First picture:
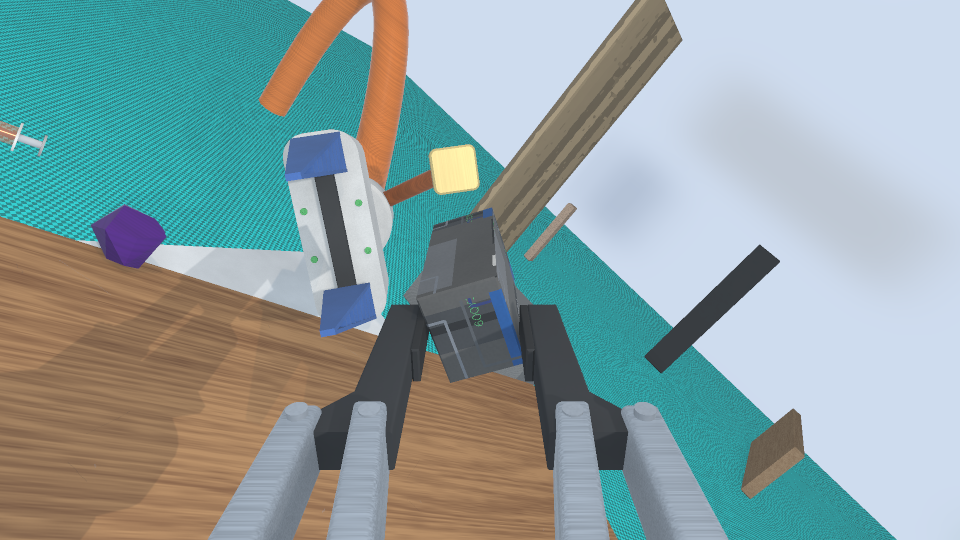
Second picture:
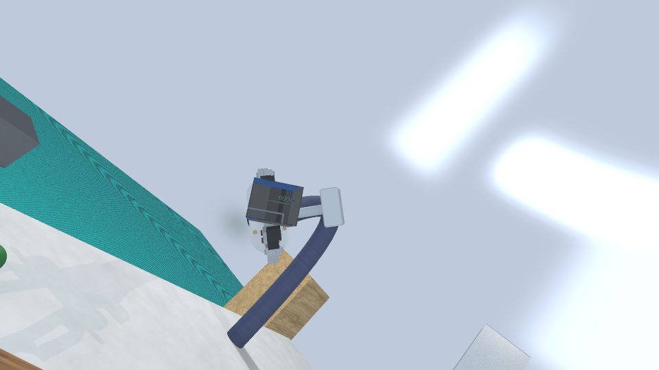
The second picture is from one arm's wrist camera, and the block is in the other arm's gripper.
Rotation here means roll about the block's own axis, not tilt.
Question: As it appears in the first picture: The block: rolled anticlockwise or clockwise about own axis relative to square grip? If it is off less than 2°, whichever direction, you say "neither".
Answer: Anticlockwise
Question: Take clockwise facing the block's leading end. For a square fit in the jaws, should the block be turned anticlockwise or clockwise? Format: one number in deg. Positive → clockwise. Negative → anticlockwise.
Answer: -18
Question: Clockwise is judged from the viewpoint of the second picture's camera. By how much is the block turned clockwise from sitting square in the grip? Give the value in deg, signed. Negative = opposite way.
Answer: 18
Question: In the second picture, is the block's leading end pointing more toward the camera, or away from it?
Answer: Toward
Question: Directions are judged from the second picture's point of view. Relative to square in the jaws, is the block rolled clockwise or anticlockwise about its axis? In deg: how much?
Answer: 18° clockwise
